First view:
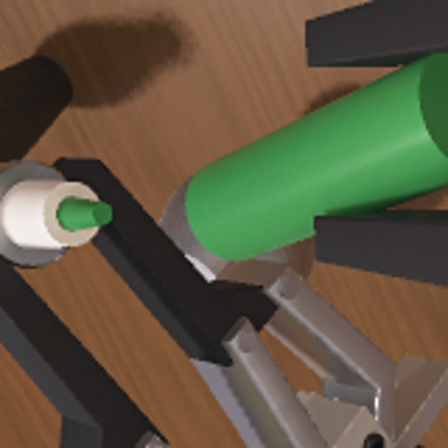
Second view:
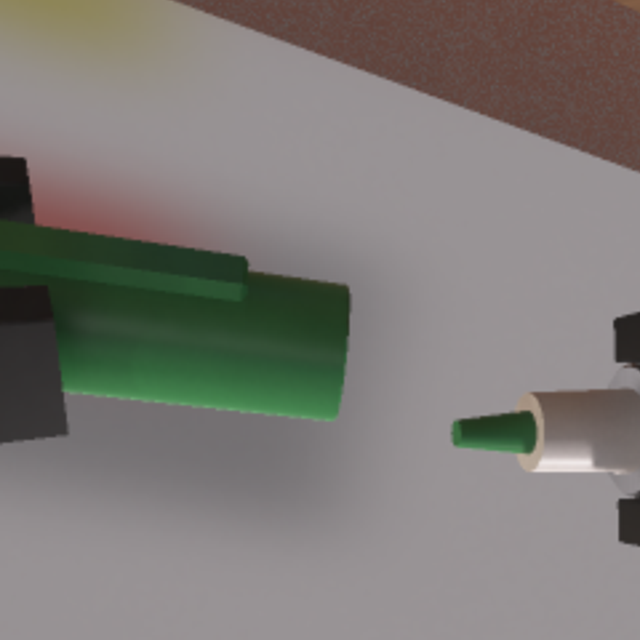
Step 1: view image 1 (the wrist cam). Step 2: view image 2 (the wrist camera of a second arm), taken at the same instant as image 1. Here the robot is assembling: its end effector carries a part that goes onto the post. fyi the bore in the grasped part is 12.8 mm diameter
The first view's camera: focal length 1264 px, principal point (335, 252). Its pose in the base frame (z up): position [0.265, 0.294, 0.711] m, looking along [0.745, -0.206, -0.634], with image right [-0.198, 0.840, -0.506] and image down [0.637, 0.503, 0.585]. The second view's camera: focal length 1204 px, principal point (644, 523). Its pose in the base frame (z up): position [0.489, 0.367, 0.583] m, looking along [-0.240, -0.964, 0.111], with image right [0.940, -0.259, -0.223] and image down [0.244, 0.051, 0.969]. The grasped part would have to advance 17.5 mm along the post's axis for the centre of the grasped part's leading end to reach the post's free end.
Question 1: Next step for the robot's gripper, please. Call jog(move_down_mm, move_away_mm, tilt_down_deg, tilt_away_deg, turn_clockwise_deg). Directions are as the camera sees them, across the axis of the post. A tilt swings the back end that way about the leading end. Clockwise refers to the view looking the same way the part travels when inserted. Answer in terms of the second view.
jog(10.1, 8.6, 7, -10, 0)

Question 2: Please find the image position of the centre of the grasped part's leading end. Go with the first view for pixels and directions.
(230, 210)

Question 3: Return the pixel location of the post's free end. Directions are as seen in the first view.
(102, 213)

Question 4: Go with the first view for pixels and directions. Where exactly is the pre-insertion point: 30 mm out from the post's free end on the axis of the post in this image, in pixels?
(201, 212)

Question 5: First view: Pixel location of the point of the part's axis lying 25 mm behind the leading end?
(320, 172)

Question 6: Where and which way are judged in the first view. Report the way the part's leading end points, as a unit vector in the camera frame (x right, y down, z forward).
[-0.58, 0.19, 0.79]

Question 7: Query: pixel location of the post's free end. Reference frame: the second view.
(456, 433)

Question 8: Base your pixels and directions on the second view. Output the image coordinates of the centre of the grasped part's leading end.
(341, 353)

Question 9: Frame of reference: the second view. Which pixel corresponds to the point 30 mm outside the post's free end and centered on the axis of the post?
(224, 437)

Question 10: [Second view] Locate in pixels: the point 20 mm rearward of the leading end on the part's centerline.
(164, 331)

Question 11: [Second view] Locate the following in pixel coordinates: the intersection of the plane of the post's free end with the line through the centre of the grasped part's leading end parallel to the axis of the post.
(478, 355)

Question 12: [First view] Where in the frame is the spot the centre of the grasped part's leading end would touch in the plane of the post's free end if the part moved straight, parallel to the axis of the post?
(172, 211)

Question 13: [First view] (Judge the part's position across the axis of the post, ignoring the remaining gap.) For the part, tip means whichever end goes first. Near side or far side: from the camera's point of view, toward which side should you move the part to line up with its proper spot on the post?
Near side

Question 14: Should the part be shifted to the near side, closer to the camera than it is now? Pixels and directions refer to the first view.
Yes
